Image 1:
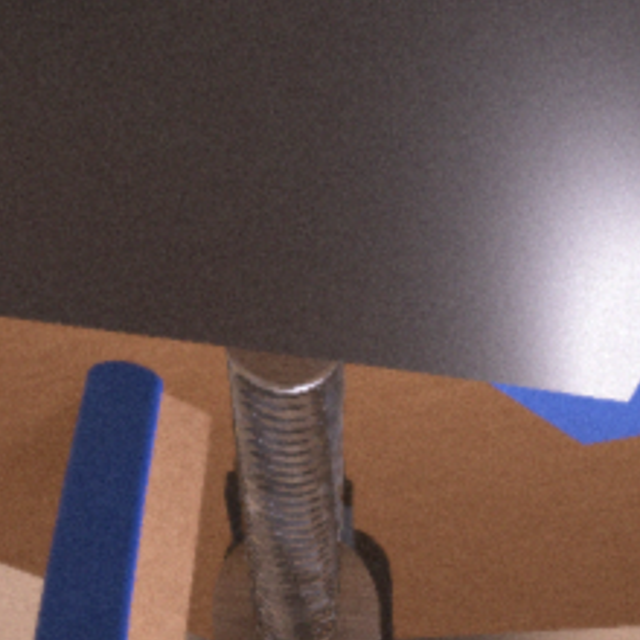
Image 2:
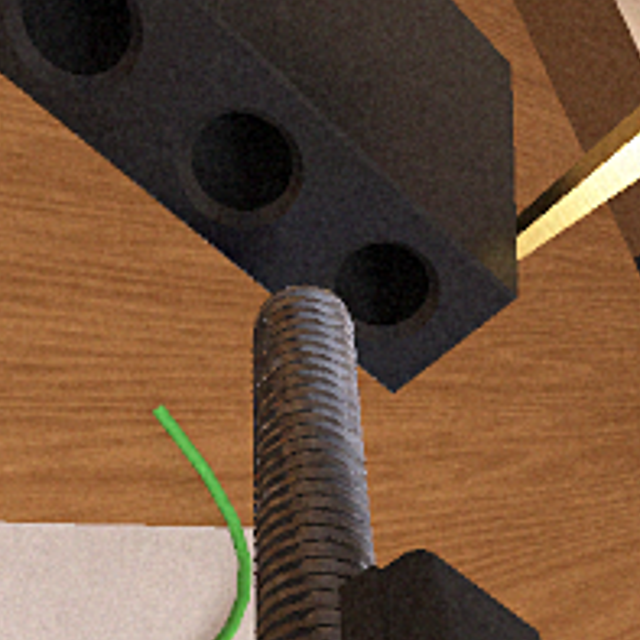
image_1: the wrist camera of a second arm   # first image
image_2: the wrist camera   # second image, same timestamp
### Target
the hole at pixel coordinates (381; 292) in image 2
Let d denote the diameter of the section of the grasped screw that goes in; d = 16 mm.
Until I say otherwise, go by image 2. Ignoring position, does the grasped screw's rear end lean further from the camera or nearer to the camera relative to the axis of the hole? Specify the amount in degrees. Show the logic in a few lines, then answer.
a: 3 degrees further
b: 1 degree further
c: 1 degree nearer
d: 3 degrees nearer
Leading end at [302, 327]
50 mm back along its center line: [313, 551]
If it were straight, that would be at [269, 564]
The difference has a component of 15.0 px nearer to the camera
At about 5.18 px/mm, that's 15.0 / 5.18 = 2.9 mm
Its rear end leans asin(2.9 / 50) = 3° that way, so its leading end points further from the camera
Final answer: d

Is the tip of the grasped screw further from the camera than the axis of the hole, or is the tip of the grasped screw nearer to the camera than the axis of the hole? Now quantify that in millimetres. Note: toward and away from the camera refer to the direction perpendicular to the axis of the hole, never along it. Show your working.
Image 2: leading end at [302, 327], hole at [381, 292]
Image 1: leading end at [284, 333], hole at [433, 240]
Let g be the gap along the axis, d the offset away from image 2's camera, and s the offset to the right in image 2
s ≈ -12.4 mm
In image 2 it looks 5.7 mm out along the axis: 0.57 g + 0.82 d + 0.04 s = 5.7
In image 1 it looks 16.6 mm out along the axis: 0.55 g - 0.74 d + 0.39 s = 16.6
Solving: g = 25.4 mm, d = -10.1 mm
Final answer: Nearer, 10.1 mm

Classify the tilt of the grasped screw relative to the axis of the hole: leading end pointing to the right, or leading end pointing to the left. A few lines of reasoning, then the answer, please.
Leading end at [302, 327]
50 mm back along its center line: [313, 551]
If it were straight, that would be at [269, 564]
The difference has a component of 42.9 px to the right
At about 7.6 px/mm, that's 42.9 / 7.6 = 5.6 mm
Its rear end leans asin(5.6 / 50) = 6° that way, so its leading end points to the left
Final answer: Left
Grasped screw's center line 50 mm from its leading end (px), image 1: [291, 517]
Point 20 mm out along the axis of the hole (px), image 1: [414, 328]
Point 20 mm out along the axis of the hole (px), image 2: [375, 366]
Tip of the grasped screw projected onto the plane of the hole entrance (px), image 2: [315, 233]
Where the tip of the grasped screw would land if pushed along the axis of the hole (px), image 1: [288, 225]

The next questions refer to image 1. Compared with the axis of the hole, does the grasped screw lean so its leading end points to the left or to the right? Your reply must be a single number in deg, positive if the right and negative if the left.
-3

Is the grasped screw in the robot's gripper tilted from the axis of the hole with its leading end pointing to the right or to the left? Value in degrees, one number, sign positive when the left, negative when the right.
3
